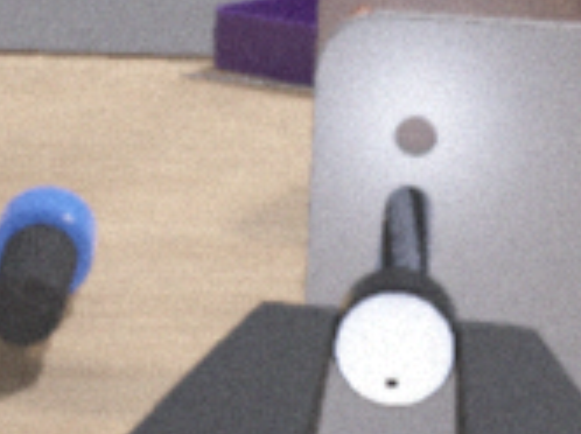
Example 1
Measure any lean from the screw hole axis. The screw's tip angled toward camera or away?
away
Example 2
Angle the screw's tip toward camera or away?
toward
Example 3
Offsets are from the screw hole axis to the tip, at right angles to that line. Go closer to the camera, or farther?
Farther.
